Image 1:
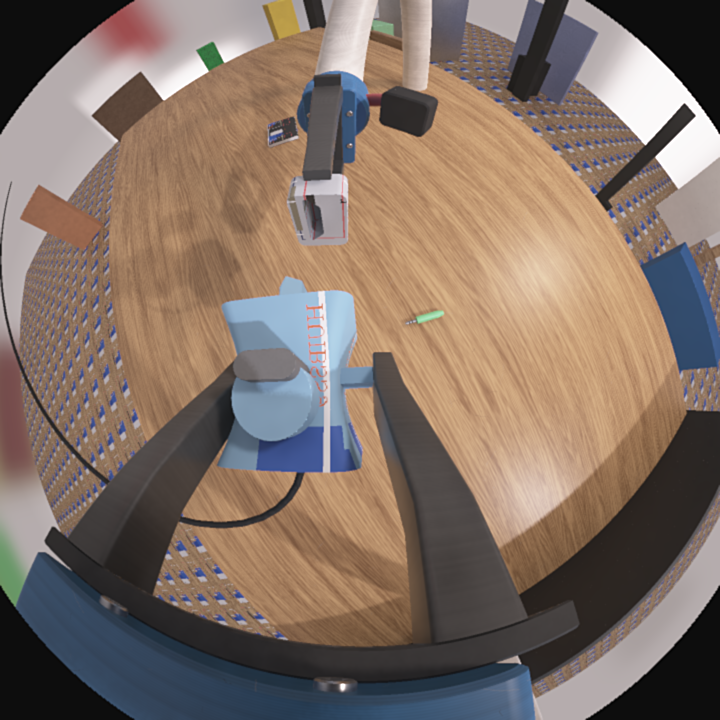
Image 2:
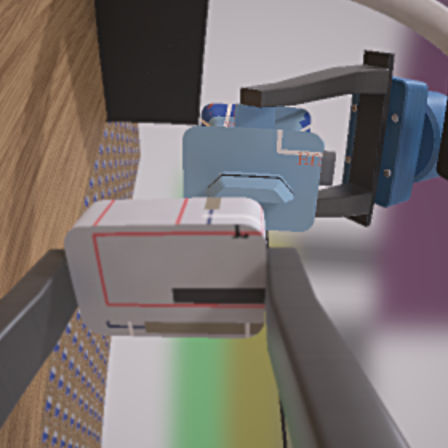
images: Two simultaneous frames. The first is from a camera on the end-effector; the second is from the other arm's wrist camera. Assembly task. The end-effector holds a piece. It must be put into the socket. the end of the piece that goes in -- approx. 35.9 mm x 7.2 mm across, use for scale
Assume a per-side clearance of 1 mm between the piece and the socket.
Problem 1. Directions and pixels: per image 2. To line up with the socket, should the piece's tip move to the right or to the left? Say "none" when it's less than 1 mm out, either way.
Left
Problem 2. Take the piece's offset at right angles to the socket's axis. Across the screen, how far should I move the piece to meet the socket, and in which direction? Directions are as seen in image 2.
18.4 mm to the left
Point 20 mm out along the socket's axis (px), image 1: (311, 249)
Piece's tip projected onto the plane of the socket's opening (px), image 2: (249, 263)
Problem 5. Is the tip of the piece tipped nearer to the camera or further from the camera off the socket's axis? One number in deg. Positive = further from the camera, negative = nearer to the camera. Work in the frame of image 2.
3
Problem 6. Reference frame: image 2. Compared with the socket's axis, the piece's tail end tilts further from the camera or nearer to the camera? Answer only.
Nearer
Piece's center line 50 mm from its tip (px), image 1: (299, 411)
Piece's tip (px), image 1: (300, 291)
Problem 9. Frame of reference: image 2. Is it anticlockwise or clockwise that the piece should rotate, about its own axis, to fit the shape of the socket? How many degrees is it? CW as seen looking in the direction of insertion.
Clockwise, 3 degrees
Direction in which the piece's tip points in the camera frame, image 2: [-0.04, 0.54, -0.84]
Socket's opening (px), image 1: (314, 221)
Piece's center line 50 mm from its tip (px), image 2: (253, 156)
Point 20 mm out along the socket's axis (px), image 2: (190, 231)
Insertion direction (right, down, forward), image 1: [0.00, -0.99, 0.17]
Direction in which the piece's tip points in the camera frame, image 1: [-0.05, -0.98, 0.21]
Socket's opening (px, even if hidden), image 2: (181, 262)
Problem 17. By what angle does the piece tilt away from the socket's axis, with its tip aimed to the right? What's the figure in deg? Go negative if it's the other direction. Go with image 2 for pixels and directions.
-2
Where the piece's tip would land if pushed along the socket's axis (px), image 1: (310, 200)
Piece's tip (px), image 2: (249, 194)
